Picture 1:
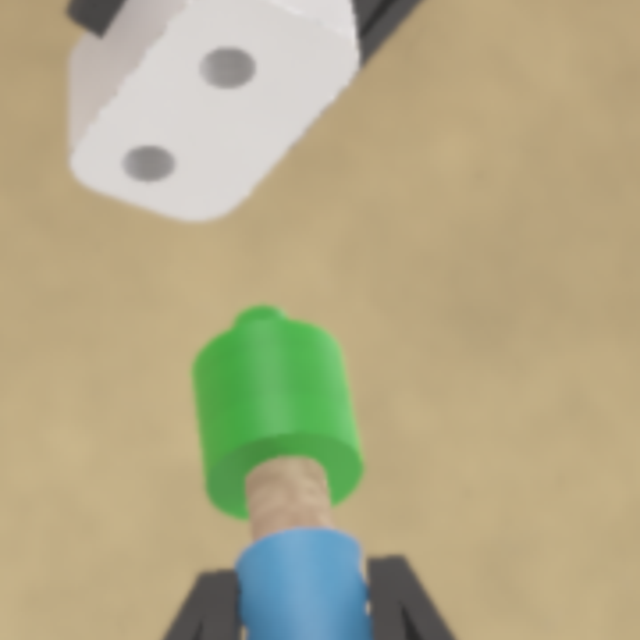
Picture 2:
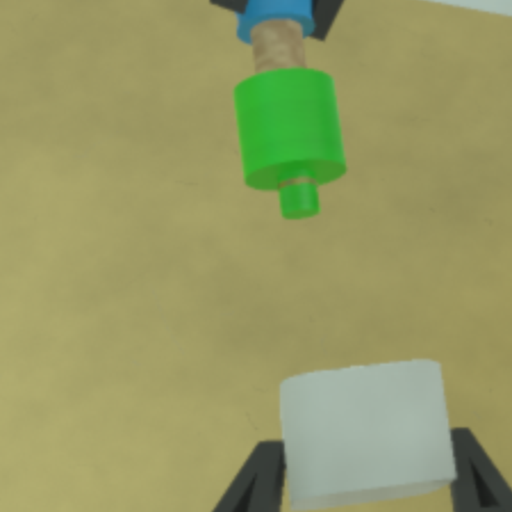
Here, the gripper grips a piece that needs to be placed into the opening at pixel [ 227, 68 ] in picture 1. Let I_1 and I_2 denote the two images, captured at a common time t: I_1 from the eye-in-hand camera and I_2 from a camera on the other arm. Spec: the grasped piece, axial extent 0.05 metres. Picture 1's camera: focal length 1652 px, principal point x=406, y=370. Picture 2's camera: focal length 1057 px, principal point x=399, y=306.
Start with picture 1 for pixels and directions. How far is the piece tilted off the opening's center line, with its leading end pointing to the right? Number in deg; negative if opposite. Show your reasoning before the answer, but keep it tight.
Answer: Leading end at x=259, y=322
30 mm back along its center line: x=297, y=560
If it were straight, that would be at x=281, y=568
The difference has a component of 16.6 px to the right
At about 10.33 px/mm, that's 16.6 / 10.33 = 1.6 mm
Its back end leans asin(1.6 / 30) = 3° that way, so its leading end points to the left
Final answer: -3
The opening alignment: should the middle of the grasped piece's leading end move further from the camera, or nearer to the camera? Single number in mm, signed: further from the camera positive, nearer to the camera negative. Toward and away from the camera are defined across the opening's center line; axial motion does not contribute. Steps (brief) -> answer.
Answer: Picture 1: leading end at x=259, y=322, opening at x=227, y=68
Picture 2: leading end at x=301, y=214, opening at x=372, y=377
Let g be the gap along the axis, d the offset away from picture 1's camera, and s the offset to the right in picture 1
s ≈ 1.1 mm
In picture 1 it looks 27.0 mm out along the axis: 0.7 g + 0.71 d = 27.0
In picture 2 it looks 26.4 mm out along the axis: 0.99 g - 0.12 d + 0.1 s = 26.4
Solving: g = 27.8 mm, d = 10.6 mm
Final answer: -10.6
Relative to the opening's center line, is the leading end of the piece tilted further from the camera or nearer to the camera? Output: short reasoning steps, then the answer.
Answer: If it were straight, the piece would be seen about 53° from end-on
It's seen about 51° from end-on
Its back end leans 53 - 51 = 2° nearer to the camera, so its leading end points further from the camera
Final answer: further
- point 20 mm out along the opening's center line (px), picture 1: x=239, y=204
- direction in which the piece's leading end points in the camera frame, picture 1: [-0.18, -0.79, 0.59]
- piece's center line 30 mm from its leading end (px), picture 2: x=276, y=31
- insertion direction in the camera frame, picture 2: [0.14, 0.97, -0.22]
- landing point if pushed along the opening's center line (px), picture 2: x=322, y=392
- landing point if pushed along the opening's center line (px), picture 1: x=242, y=131
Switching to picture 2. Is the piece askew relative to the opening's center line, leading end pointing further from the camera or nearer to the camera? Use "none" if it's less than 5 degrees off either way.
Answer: none
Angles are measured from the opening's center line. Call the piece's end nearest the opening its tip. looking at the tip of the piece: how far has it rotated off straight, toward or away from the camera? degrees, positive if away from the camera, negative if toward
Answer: +4°
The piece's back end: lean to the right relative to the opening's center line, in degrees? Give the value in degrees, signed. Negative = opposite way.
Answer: -1
